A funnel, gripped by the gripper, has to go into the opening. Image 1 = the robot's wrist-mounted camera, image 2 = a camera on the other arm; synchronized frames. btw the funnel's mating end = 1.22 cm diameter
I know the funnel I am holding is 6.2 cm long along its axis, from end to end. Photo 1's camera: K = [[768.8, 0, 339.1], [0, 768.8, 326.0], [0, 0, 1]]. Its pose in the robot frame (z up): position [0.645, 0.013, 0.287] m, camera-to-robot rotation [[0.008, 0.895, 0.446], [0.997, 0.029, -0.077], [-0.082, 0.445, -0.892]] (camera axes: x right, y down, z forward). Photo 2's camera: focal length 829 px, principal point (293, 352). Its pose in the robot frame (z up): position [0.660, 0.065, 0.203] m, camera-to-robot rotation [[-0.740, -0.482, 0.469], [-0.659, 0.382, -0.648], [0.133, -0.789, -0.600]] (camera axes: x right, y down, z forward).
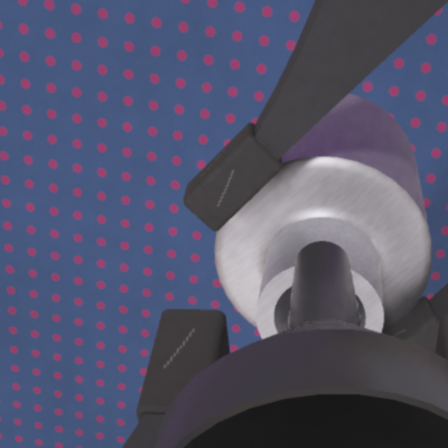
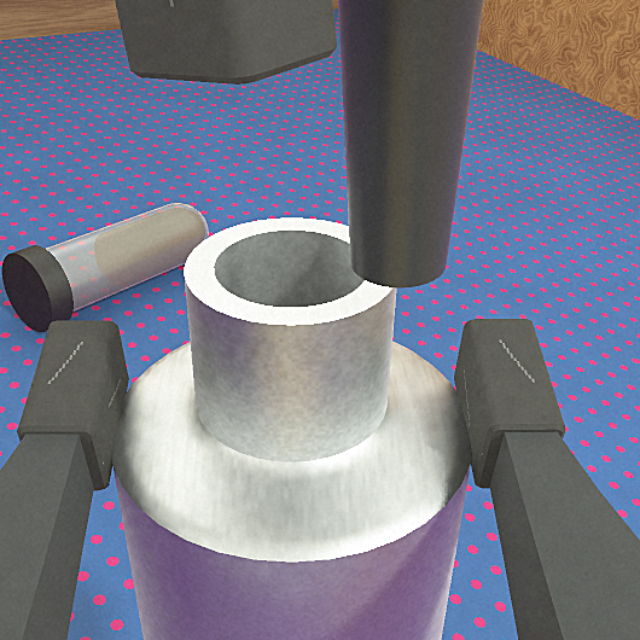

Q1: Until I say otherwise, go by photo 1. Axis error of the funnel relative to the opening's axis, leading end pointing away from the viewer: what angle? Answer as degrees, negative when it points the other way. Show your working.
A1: Leading end at (322, 265)
30 mm back along its center line: (326, 365)
If it were straight, that would be at (315, 365)
The difference has a component of 0.1 px toward the viewer
At about 5.57 px/mm, that's 0.1 / 5.57 = 0.0 mm
Its back end leans asin(0.0 / 30) = 0° that way
Answer: 0

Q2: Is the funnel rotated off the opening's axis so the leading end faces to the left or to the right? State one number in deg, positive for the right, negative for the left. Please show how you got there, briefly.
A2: Leading end at (322, 265)
30 mm back along its center line: (326, 365)
If it were straight, that would be at (315, 365)
The difference has a component of 10.1 px to the right
At about 6.9 px/mm, that's 10.1 / 6.9 = 1.5 mm
Its back end leans asin(1.5 / 30) = 3° that way, so its leading end points to the left
Answer: -3

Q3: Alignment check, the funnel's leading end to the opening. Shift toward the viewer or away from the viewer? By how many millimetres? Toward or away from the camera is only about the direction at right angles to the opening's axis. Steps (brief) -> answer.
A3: Photo 1: leading end at (322, 265), opening at (319, 318)
Photo 2: leading end at (398, 261), opening at (291, 265)
Let g be the gap along the axis, d the offset away from photo 1's camera, and s the offset to the right in photo 1
s ≈ -0.1 mm
In photo 1 it looks -9.5 mm out along the axis: 0.54 g + 0.84 d = -9.5
In photo 2 it looks 0.4 mm out along the axis: 0.87 g + 0.36 d - 0.34 s = 0.4
Solving: g = 6.9 mm, d = -15.8 mm
Answer: 15.8 mm away

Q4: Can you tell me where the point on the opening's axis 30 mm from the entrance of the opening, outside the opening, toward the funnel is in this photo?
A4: (313, 417)

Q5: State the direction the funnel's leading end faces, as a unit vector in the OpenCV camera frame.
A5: [-0.04, -0.55, 0.83]

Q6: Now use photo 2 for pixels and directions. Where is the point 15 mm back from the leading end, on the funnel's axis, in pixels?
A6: (404, 120)

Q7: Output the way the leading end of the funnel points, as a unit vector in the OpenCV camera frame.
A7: [0.04, 0.79, 0.61]

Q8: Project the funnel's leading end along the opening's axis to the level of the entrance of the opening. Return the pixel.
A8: (393, 318)

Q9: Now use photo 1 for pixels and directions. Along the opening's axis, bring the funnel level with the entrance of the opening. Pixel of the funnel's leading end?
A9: (323, 247)
